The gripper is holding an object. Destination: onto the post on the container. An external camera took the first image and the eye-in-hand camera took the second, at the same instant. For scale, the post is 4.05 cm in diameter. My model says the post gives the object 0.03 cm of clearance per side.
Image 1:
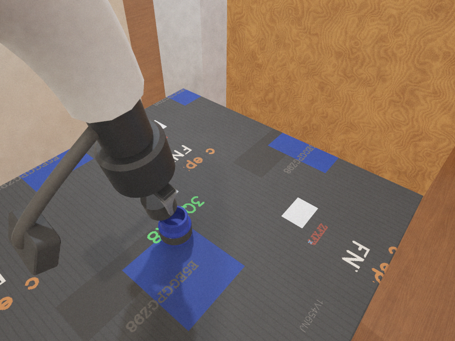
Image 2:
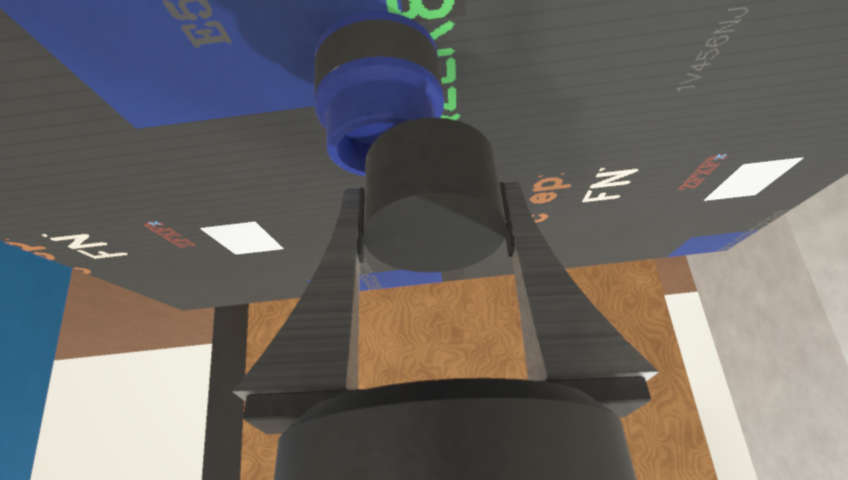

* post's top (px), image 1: x=173, y=215
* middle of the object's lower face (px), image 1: x=161, y=207
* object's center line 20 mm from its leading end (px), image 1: x=158, y=199
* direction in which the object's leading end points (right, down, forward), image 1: [0.09, 0.60, 0.79]
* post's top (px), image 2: x=383, y=150
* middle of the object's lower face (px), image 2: x=430, y=165
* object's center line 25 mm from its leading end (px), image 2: x=434, y=225
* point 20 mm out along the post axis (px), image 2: x=386, y=199
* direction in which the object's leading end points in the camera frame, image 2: [-0.04, -0.84, 0.54]
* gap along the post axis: 11.7 mm
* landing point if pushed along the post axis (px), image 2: x=427, y=137
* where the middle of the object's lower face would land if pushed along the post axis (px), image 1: x=162, y=212

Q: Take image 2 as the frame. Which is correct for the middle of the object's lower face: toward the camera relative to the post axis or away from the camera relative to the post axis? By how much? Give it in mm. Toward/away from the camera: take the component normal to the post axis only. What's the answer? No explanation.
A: toward, 6.2 mm

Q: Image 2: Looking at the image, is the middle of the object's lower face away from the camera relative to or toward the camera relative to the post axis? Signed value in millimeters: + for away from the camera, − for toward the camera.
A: -6.2

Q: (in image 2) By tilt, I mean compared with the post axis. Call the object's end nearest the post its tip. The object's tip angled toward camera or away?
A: away

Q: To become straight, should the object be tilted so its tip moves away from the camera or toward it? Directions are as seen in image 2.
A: It should be tilted so its tip moves toward the camera.

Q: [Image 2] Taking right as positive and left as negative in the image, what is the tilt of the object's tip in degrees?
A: 3°

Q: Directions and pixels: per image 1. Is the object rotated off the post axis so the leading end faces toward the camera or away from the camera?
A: away

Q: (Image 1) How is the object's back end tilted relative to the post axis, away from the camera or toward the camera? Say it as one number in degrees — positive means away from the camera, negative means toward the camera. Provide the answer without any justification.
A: -8

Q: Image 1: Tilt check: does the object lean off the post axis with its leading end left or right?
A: right

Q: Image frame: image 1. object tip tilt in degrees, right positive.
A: 8
